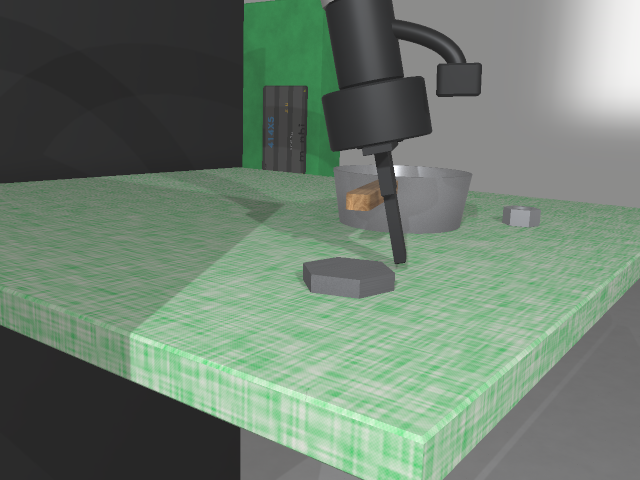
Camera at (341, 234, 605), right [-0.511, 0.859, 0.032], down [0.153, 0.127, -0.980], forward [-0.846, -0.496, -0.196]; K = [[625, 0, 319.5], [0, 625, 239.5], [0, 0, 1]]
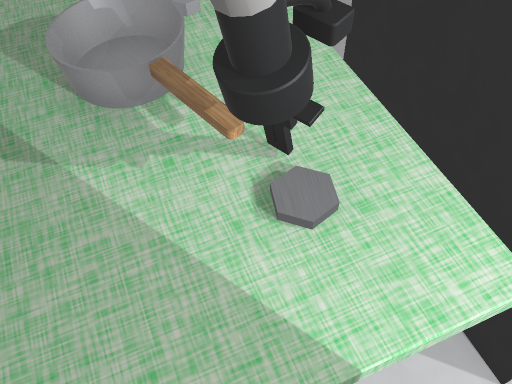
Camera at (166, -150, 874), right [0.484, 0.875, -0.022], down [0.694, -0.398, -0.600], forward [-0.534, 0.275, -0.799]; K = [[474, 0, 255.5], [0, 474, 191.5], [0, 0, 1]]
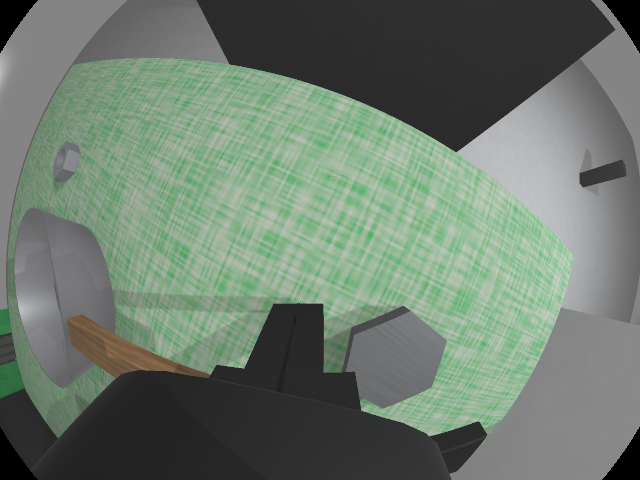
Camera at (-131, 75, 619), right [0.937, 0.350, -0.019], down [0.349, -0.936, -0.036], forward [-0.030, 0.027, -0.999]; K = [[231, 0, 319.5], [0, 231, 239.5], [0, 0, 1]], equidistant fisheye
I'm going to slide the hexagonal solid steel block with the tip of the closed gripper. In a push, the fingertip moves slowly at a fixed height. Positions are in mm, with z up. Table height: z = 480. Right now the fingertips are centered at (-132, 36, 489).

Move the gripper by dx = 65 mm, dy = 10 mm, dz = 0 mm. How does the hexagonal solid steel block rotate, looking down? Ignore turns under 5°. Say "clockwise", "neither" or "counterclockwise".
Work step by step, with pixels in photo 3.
The push goes from (298, 310) to (405, 328).
In photo 3, it goes mostly right.
The center of mass is at (394, 360).
The push's line passes above the center of mass.
Pushing right, above the center of mass, turns it clockwise.
Answer: clockwise

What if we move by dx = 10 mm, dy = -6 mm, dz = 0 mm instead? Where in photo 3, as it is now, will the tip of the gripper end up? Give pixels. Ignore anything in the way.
(311, 324)
